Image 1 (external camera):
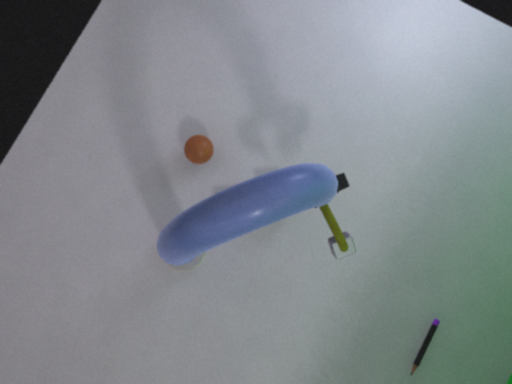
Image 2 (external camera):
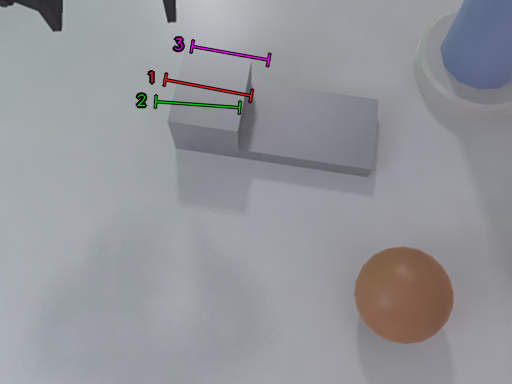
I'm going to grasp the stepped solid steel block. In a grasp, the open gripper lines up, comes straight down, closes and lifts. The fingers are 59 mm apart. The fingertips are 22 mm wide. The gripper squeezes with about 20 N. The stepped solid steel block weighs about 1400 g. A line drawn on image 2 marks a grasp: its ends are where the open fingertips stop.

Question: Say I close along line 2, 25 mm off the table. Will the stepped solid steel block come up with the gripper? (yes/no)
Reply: no
